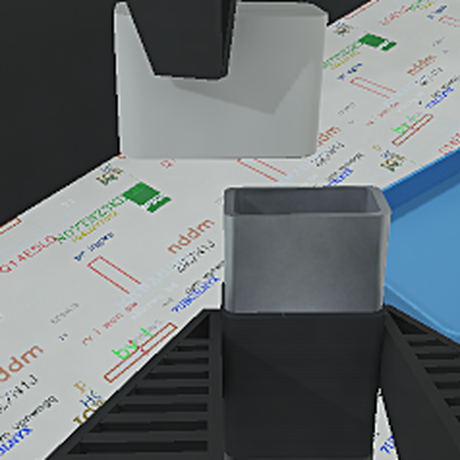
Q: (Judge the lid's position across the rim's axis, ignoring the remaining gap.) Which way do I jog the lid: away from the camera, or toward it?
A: toward
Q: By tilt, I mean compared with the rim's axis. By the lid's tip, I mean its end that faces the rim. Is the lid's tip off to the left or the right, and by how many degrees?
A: The left, 2°
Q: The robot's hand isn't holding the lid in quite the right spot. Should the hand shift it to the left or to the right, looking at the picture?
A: It should shift it to the right.
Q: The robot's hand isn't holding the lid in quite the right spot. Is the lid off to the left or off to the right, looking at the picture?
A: It's off to the left.
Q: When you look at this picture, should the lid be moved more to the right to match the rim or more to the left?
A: right
